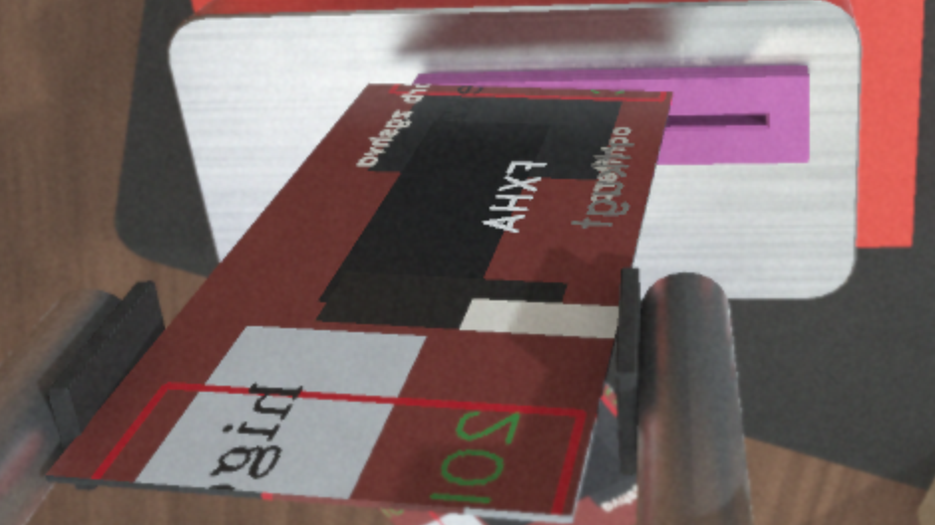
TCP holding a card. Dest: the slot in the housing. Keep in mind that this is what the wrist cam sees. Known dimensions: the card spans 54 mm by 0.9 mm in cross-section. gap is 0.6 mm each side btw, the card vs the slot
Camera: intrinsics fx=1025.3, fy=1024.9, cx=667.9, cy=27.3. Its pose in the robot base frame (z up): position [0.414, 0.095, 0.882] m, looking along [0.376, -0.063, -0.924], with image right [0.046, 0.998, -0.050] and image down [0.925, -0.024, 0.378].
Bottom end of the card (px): x=518, y=89
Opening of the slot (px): x=611, y=123
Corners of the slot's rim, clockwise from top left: x=459, y=121, x=765, y=115, x=765, y=126, x=460, y=132
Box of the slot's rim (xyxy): [459, 115, 765, 132]
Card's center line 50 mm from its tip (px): x=422, y=269
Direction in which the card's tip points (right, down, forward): [0.12, -0.41, 0.90]
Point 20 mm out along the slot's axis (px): x=598, y=181
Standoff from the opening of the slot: 3.2 mm
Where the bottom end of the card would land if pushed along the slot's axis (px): x=521, y=81
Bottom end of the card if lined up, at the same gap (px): x=609, y=132
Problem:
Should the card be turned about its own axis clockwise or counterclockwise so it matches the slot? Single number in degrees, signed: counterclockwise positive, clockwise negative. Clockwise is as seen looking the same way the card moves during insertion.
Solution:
1.2
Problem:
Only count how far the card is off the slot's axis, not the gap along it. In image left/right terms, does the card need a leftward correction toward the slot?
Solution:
No
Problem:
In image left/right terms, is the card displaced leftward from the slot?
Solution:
Yes
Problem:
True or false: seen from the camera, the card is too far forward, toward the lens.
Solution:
True
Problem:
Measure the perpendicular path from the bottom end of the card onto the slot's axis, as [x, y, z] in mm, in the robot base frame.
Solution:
[8.8, 15.3, 0.0]
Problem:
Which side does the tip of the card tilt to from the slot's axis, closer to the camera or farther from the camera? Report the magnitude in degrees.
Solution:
Closer, 3.3°
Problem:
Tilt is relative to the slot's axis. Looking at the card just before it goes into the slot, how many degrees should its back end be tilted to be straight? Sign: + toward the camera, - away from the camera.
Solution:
+3.3°
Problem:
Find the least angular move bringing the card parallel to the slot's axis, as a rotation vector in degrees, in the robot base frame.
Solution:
[-4, -2, 0]
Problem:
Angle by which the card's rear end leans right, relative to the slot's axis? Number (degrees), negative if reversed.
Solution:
-2.9
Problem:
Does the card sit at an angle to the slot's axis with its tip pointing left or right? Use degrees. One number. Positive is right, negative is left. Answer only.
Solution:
2.9
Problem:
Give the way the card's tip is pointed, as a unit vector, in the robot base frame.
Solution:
[-0.04, 0.07, -1.00]
